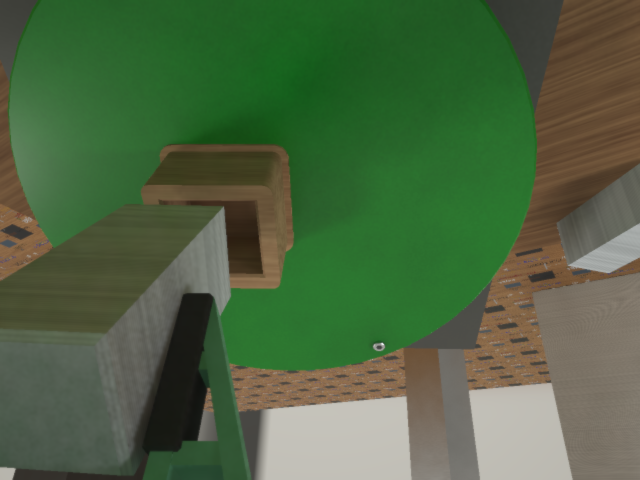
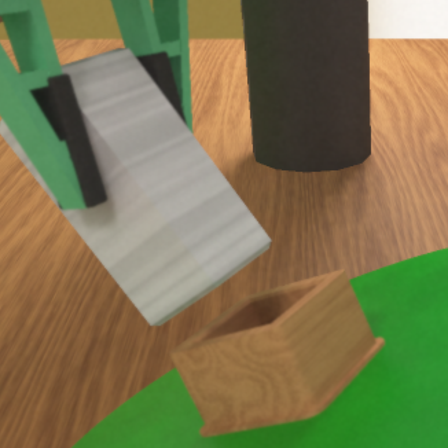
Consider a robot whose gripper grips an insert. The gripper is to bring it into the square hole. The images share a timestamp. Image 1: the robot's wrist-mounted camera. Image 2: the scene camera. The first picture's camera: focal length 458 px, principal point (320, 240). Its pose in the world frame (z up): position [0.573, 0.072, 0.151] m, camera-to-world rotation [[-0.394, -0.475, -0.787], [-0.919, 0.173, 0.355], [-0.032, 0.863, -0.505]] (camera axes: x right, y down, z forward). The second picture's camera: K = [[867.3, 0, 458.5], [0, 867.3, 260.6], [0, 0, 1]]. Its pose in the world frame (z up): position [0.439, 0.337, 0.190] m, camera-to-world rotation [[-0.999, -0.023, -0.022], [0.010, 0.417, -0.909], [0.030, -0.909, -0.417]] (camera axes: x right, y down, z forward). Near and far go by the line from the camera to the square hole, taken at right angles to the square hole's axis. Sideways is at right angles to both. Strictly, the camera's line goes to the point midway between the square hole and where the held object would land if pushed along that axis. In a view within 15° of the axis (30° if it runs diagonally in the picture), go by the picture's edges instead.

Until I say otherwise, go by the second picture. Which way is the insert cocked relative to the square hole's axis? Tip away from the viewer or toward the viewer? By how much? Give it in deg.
8 degrees toward

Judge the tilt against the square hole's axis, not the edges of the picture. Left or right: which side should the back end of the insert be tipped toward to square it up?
Right

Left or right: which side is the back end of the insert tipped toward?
Left

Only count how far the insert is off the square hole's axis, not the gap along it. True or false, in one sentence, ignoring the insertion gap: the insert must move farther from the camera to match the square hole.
True, it must move farther from the camera.

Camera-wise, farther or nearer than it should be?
Nearer
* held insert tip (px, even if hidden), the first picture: (181, 249)
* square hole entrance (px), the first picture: (214, 240)
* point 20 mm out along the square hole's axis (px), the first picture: (195, 287)
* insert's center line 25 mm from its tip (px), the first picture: (138, 295)
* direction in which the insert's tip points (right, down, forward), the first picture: [0.08, -0.36, 0.93]
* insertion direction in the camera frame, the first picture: [0.04, -0.57, 0.82]
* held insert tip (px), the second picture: (215, 286)
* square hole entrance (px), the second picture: (259, 310)
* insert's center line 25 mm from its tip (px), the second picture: (151, 202)
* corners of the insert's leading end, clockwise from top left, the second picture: (160, 325), (214, 285), (268, 248), (216, 287)
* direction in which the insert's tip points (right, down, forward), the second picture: [0.57, 0.81, 0.16]
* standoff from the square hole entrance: 10 mm
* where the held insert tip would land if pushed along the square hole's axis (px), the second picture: (233, 323)
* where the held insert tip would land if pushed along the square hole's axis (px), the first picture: (192, 227)
